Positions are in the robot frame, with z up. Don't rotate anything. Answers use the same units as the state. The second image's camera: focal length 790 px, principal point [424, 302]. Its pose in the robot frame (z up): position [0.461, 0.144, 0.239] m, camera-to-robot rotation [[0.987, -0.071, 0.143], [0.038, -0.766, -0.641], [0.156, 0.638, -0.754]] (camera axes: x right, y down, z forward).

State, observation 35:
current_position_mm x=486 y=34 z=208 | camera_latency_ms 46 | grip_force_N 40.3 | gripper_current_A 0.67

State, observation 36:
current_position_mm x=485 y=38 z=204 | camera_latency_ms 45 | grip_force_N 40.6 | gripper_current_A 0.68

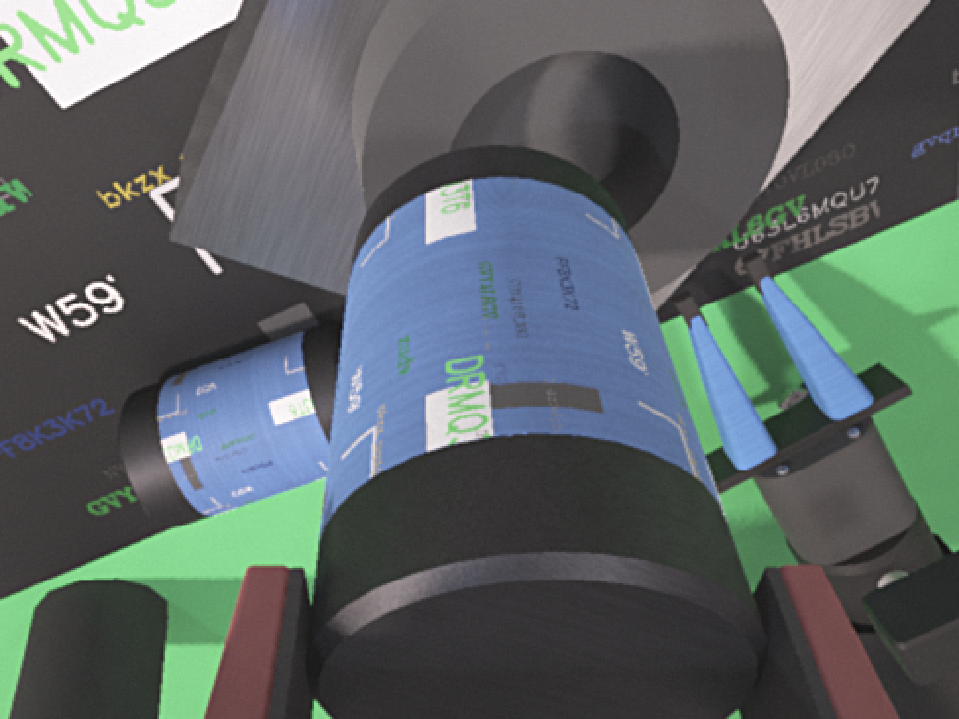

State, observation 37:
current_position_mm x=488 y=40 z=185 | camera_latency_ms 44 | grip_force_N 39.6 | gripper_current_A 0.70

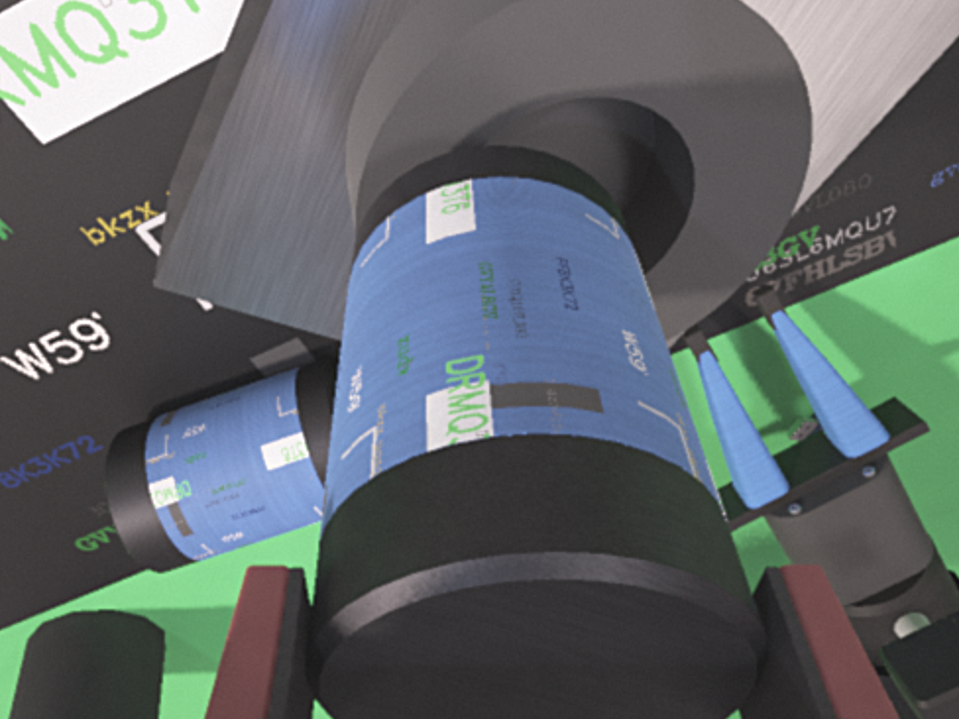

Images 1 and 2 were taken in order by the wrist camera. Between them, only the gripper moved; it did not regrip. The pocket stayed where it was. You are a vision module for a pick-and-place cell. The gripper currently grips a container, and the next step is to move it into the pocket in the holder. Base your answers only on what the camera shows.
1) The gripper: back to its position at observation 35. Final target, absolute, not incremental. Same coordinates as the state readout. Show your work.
Now at x=488 y=40 z=185
Move by x=-2 y=-6 z=23
x: 488 - 2 = 486
y: 40 - 6 = 34
z: 185 + 23 = 208
=> x=486 y=34 z=208
